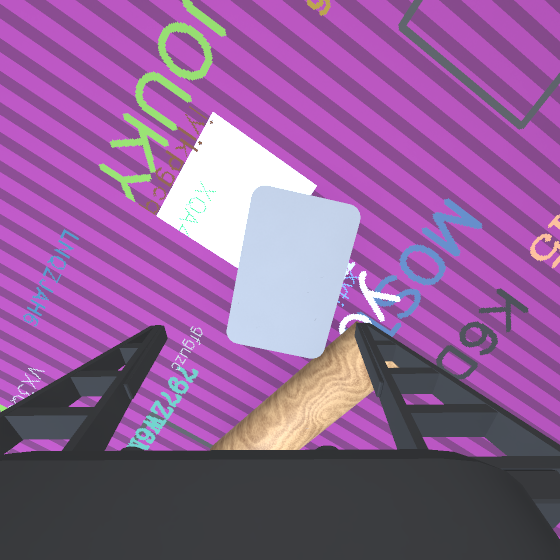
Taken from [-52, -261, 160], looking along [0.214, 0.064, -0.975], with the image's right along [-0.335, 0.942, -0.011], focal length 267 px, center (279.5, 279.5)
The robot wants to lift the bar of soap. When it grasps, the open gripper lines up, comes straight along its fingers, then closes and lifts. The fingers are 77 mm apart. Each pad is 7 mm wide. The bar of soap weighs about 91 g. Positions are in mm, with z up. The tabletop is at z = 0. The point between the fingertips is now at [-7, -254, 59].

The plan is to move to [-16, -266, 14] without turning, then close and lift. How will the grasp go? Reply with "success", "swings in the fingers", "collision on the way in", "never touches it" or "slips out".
collision on the way in

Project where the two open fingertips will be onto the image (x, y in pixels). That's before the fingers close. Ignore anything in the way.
[184, 277] and [321, 275]
